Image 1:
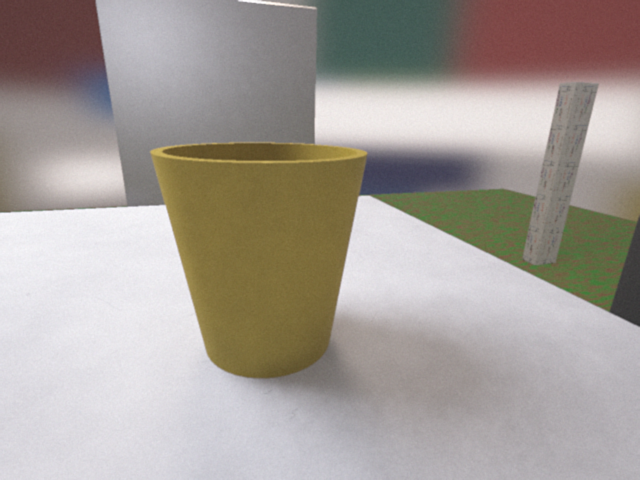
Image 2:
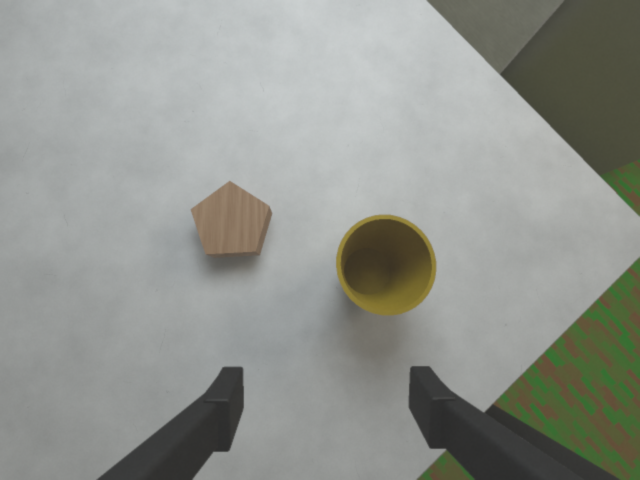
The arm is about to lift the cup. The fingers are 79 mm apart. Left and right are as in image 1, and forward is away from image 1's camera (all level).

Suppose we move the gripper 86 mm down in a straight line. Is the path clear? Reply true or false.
true
